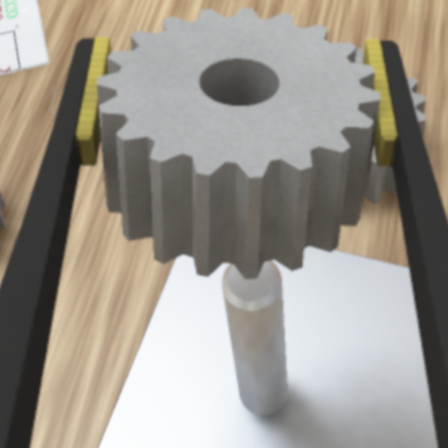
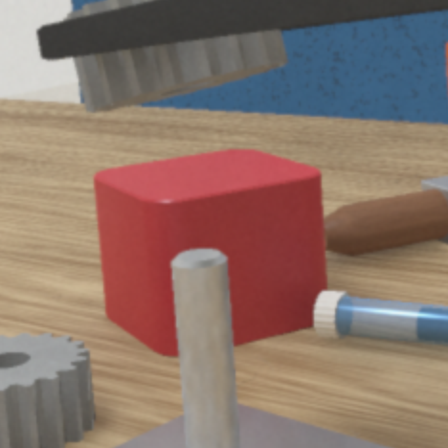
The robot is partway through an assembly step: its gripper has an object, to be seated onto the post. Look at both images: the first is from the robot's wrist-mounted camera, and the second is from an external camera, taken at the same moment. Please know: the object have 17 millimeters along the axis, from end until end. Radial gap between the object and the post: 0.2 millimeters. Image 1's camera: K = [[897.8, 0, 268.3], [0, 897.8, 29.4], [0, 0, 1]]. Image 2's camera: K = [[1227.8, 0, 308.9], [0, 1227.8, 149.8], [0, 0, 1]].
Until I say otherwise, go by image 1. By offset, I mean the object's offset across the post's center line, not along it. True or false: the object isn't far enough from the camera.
True
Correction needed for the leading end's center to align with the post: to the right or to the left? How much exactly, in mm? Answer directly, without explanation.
Right, 0.6 mm
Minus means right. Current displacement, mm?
0.6 mm
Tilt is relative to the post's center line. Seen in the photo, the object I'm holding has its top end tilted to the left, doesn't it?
No
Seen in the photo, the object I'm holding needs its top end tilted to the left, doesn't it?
Yes
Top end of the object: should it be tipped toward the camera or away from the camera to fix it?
toward
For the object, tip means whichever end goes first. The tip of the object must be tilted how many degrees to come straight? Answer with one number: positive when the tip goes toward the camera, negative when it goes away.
-13.5°
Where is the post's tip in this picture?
[251, 278]
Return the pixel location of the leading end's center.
[236, 178]
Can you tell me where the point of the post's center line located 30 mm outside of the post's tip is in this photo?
[240, 179]
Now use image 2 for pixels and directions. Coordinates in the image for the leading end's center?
[188, 87]
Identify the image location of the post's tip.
[198, 254]
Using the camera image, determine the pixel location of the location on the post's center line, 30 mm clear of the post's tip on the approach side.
[186, 95]
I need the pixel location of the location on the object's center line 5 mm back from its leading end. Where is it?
[181, 61]
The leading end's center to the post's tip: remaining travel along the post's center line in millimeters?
31.4 mm
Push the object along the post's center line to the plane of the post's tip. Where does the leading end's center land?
[201, 256]
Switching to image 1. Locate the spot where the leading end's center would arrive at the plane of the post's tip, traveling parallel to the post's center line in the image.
[248, 283]
